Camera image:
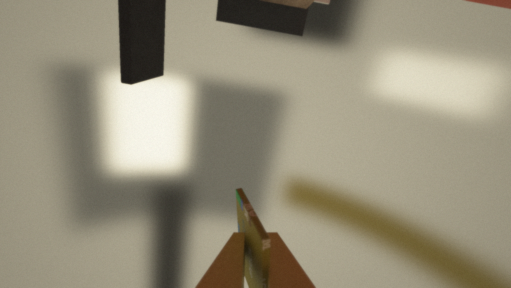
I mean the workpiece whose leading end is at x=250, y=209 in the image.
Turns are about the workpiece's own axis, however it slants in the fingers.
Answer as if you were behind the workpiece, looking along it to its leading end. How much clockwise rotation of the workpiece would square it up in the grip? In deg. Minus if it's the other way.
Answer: -19
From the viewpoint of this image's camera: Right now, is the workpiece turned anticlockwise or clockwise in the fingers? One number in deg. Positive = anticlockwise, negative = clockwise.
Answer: +19
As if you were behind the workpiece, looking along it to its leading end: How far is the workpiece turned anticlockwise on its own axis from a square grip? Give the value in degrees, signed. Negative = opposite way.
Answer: -19
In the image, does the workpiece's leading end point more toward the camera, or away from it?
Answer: toward
